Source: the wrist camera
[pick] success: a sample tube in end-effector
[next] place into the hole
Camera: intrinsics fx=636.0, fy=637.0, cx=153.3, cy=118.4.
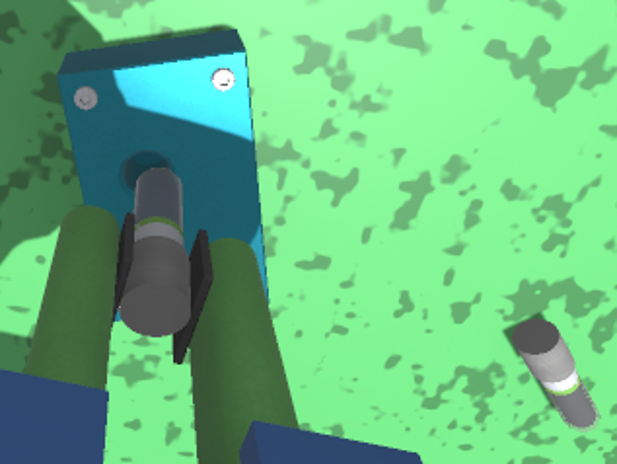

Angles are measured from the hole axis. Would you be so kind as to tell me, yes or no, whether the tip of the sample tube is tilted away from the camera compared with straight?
No

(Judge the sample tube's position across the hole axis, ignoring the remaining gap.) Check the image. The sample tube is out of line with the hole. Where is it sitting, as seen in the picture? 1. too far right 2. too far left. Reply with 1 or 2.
1

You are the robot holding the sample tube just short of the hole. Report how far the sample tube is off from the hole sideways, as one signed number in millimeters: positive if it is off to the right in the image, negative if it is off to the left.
+2.7 mm

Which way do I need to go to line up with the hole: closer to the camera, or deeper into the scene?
Deeper into the scene.
